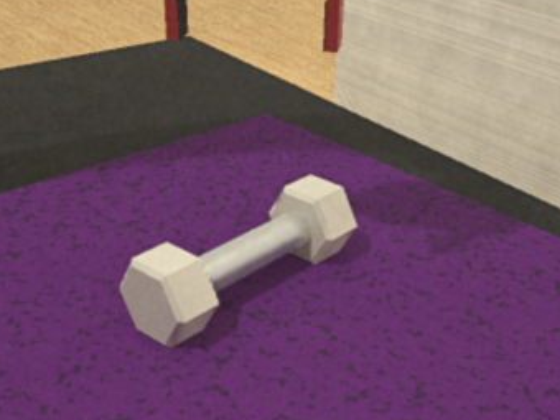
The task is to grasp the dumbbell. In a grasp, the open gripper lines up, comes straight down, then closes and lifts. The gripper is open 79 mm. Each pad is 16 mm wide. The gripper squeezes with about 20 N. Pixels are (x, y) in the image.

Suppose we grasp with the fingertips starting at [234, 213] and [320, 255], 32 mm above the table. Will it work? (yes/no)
no
